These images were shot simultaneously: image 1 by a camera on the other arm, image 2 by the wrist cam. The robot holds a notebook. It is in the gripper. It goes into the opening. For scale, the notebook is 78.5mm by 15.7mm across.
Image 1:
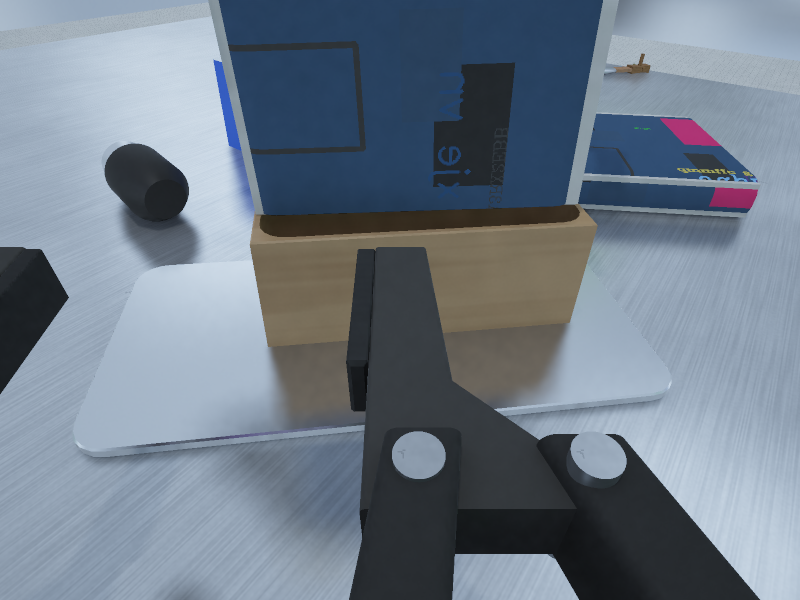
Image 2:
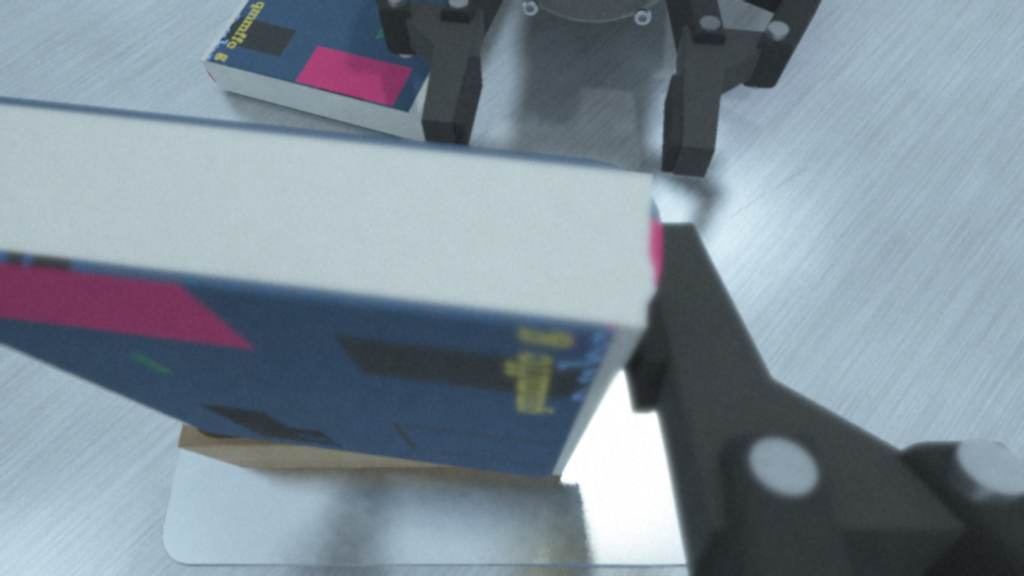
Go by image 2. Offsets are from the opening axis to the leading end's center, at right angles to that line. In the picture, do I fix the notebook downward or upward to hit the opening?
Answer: Fix it upward in the picture.
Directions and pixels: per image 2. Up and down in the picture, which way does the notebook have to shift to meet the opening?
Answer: Up
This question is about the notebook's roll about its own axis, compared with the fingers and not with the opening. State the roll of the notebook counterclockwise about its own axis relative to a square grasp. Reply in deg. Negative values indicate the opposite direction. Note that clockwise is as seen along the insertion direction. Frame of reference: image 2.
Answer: -7
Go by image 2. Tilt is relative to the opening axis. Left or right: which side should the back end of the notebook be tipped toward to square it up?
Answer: Left
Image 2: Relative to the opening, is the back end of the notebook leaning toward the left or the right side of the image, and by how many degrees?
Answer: Toward the right side, 3 degrees
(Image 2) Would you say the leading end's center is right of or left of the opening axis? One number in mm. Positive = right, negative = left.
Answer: 1.9
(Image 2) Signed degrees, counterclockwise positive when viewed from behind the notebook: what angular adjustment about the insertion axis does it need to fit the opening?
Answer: +7
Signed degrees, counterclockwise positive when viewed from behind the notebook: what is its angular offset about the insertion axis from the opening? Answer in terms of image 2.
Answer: -7
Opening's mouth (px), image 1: [423, 213]
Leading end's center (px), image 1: [413, 196]
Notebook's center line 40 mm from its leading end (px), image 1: [411, 17]
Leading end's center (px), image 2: [380, 416]
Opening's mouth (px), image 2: [375, 397]
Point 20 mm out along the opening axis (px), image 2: [347, 370]
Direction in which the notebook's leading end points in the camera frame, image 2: [0.00, 0.41, 0.91]
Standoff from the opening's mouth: 2.4 mm
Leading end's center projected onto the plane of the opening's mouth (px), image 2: [382, 418]
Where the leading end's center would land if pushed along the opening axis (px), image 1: [413, 204]
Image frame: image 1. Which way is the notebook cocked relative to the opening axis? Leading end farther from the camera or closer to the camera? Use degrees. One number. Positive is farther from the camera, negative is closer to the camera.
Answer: 1
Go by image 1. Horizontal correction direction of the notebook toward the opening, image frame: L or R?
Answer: R
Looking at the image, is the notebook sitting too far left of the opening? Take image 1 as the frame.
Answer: Yes
